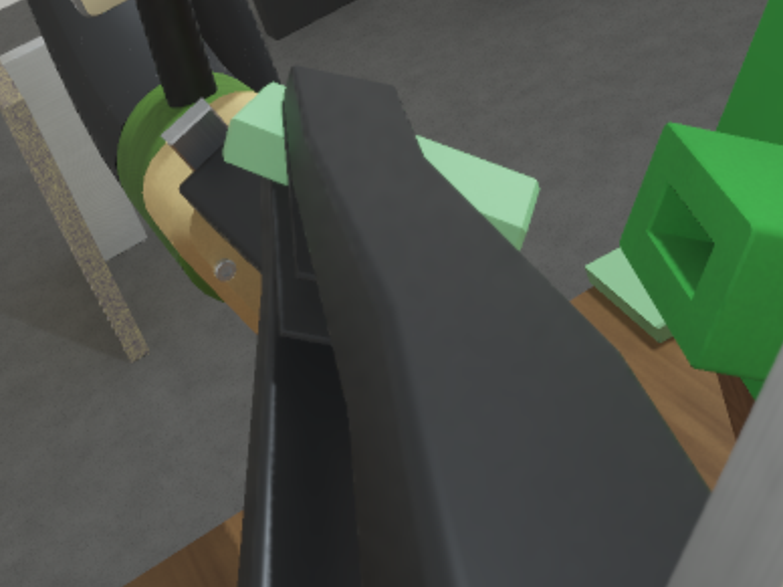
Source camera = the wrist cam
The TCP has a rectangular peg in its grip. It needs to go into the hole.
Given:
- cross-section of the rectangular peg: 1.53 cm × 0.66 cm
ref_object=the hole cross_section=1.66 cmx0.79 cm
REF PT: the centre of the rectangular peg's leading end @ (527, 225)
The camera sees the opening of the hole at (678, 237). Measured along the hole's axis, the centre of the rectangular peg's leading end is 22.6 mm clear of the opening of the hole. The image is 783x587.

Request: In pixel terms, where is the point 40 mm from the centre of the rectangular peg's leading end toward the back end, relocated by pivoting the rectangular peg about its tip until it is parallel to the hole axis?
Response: (233, 168)
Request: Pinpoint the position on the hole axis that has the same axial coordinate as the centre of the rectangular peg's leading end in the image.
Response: (523, 206)
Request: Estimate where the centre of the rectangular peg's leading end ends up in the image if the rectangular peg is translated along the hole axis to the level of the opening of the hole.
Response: (685, 256)
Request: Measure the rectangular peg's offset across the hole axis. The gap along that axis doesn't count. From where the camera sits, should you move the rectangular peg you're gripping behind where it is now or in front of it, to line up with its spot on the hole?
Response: Behind
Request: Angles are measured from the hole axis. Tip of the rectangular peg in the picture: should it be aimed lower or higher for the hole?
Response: higher
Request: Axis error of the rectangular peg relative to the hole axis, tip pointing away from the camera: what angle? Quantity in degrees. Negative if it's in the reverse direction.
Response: -20
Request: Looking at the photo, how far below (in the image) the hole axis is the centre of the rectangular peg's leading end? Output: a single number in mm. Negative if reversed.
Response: 2.4
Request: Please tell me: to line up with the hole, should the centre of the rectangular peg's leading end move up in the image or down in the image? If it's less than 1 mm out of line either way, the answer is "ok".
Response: Up
